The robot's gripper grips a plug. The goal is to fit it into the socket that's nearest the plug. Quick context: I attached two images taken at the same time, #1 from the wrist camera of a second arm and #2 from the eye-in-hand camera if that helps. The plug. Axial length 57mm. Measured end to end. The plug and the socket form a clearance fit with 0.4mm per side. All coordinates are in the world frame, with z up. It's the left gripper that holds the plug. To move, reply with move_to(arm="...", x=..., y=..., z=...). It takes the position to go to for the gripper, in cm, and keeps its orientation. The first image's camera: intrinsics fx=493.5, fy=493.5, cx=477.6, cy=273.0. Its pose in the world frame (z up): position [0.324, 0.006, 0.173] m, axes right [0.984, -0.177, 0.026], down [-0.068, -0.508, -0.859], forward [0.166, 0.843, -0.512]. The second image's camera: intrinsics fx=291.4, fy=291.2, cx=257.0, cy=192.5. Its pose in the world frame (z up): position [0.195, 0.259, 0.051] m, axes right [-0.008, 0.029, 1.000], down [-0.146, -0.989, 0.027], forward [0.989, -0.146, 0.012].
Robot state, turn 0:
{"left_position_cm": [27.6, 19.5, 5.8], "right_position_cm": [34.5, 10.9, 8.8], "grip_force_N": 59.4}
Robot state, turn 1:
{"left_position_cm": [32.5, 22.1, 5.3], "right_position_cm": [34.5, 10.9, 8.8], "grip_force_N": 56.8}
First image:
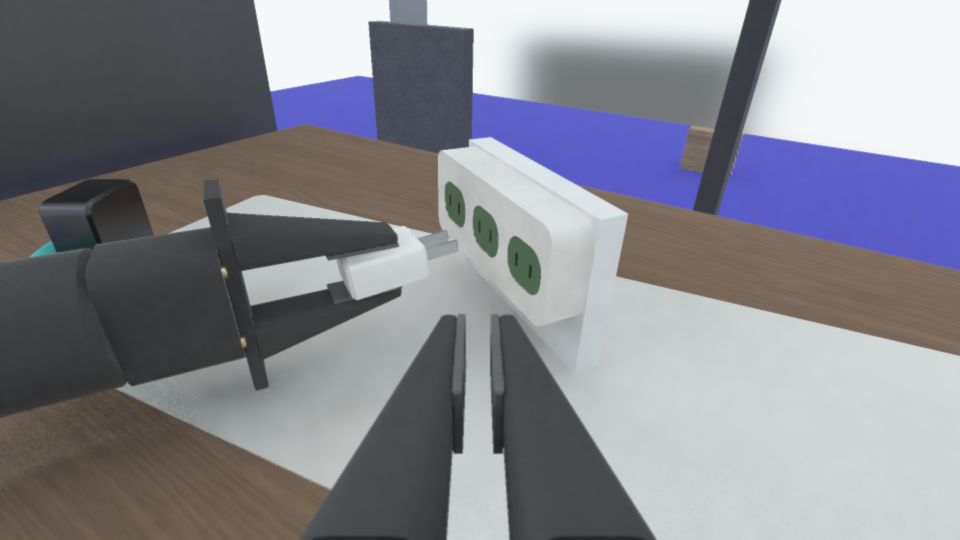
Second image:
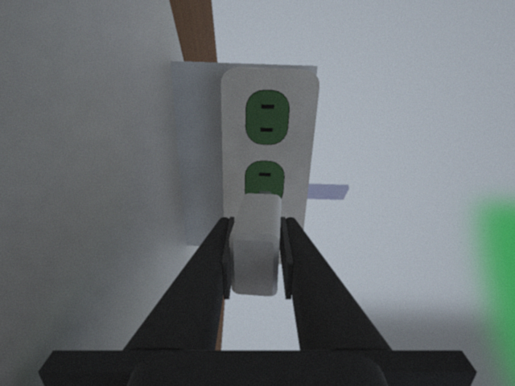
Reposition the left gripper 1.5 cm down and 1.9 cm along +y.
move_to(arm="left", x=32.5, y=24.0, z=3.8)
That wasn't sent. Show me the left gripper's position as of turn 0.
[27.6, 19.5, 5.8]
